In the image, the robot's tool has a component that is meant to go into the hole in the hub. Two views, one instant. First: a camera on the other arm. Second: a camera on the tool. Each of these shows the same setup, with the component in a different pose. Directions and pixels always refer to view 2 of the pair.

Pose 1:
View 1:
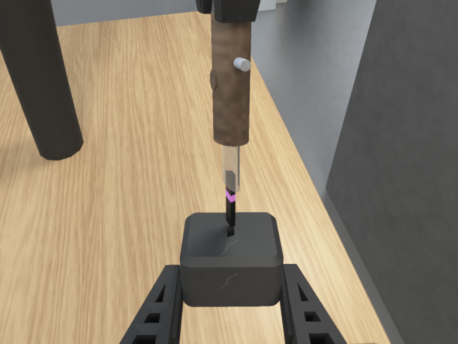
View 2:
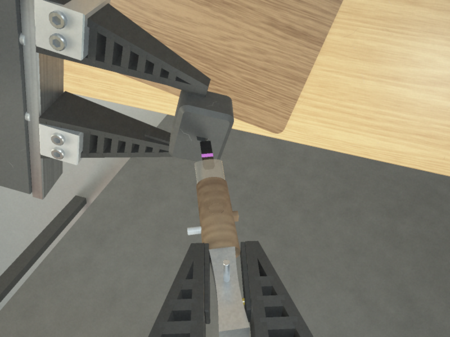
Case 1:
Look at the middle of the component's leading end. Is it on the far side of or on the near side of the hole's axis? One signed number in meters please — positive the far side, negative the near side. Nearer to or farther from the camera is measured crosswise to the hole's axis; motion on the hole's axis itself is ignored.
0.0004

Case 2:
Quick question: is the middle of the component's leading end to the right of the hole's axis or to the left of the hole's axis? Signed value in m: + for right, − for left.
0.0014

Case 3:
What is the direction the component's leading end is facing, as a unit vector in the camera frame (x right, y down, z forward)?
[-0.13, -0.68, 0.72]

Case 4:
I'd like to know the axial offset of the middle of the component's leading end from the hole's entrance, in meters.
0.0014 m

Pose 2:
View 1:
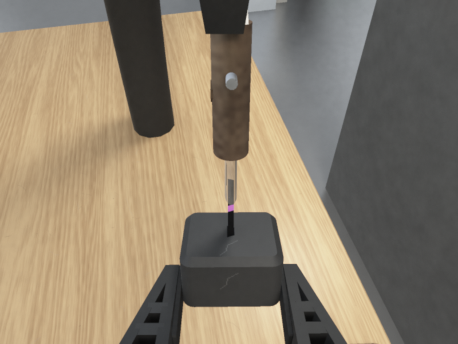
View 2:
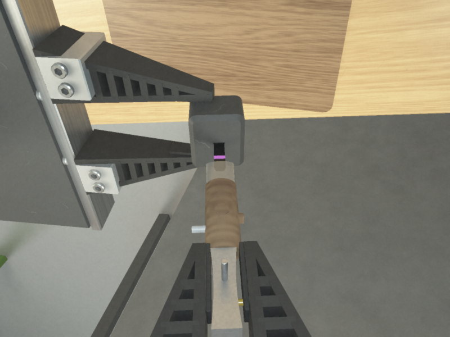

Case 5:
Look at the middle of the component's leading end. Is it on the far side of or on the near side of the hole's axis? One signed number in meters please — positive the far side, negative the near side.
0.0000

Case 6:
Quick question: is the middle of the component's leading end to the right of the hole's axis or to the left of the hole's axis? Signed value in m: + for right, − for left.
0.0000

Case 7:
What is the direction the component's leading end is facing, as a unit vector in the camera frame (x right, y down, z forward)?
[-0.04, -0.66, 0.75]

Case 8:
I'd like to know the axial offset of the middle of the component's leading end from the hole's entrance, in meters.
0.0001 m

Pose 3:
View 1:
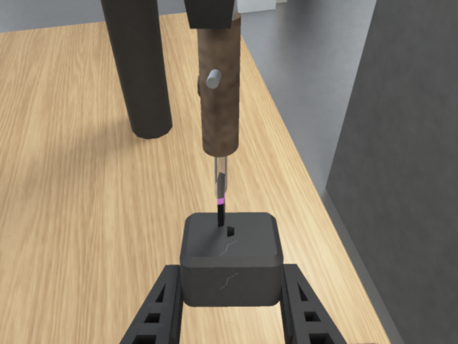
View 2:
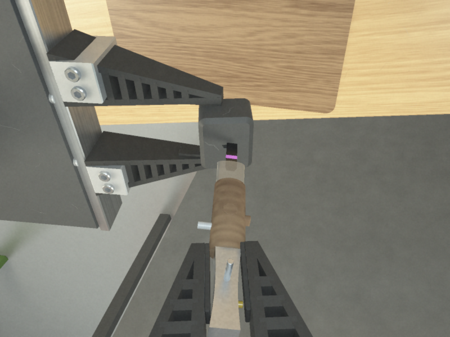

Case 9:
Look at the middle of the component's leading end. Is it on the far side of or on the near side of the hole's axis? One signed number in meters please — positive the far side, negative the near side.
-0.0023

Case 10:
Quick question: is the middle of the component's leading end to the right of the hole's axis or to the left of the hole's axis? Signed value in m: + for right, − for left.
0.0017

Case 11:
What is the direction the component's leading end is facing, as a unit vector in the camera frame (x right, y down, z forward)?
[0.04, -0.66, 0.75]

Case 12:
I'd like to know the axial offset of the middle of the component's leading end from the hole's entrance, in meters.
0.0018 m
